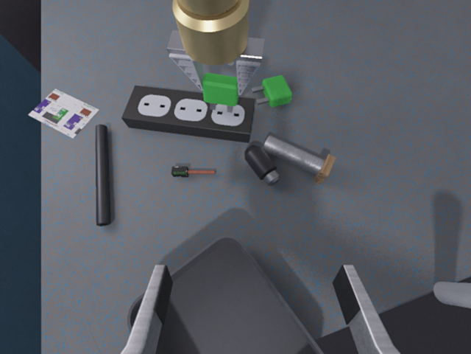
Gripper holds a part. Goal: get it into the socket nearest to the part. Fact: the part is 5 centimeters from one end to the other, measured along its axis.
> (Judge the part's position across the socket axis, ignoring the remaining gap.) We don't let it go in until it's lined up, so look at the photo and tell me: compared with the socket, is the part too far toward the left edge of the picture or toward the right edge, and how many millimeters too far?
Toward the left edge, 8.6 mm
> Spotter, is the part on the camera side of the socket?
No
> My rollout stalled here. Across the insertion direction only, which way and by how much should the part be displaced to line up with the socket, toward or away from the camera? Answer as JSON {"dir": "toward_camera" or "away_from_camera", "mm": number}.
{"dir": "toward_camera", "mm": 5.4}
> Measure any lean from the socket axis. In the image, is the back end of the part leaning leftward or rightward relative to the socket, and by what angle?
Rightward, 4°
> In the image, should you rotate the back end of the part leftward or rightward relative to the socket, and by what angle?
Leftward, 4°
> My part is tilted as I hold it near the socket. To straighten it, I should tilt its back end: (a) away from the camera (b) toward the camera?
b
